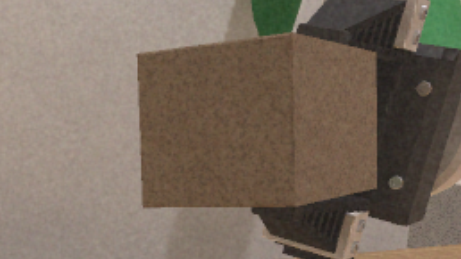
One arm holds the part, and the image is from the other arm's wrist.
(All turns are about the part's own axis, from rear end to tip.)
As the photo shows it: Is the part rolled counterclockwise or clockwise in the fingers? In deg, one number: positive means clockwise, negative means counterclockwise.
-16
